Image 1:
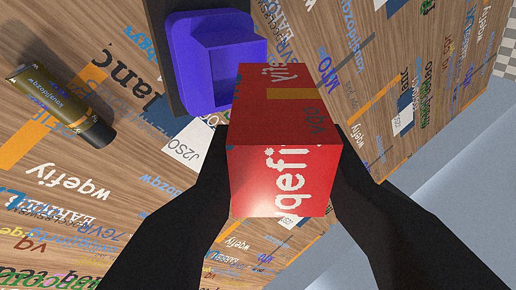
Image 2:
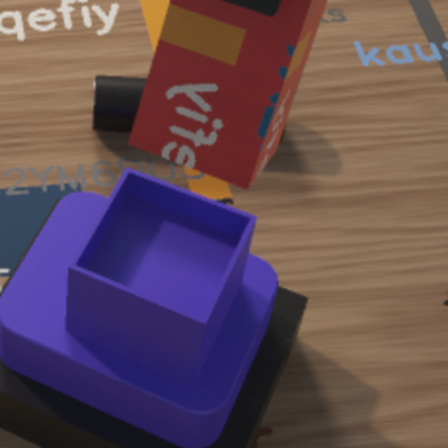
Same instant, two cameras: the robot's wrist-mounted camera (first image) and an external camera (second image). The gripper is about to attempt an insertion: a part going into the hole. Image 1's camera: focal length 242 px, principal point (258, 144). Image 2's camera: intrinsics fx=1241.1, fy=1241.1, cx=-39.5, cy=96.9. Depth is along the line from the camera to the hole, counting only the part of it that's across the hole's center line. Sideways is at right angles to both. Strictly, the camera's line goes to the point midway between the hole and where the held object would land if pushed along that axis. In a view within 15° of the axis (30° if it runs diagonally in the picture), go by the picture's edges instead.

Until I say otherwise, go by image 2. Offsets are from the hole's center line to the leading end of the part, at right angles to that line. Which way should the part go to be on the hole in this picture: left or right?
left
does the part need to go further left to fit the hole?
yes
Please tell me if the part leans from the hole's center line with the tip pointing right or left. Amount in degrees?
Left, 7.8°
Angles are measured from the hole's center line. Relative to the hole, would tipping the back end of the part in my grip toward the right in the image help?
No
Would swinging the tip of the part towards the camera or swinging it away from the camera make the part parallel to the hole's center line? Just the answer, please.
Away
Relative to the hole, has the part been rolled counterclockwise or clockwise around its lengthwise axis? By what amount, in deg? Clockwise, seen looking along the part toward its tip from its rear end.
0.0°
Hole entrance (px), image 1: (239, 75)
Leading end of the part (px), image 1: (270, 93)
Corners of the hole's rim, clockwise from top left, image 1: (208, 50), (265, 41), (264, 95), (215, 107)
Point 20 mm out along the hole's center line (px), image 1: (254, 87)
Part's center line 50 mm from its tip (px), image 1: (278, 157)
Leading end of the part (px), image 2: (203, 147)
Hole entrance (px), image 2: (163, 241)
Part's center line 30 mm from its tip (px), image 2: (238, 37)
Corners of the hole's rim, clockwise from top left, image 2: (129, 171), (250, 218), (202, 318), (75, 265)
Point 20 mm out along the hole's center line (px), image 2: (170, 196)
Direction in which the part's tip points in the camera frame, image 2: [-0.21, 0.90, 0.38]
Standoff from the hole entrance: 41.5 mm
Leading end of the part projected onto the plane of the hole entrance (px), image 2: (187, 245)
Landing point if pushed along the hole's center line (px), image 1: (236, 66)
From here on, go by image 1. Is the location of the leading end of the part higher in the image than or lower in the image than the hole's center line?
Higher
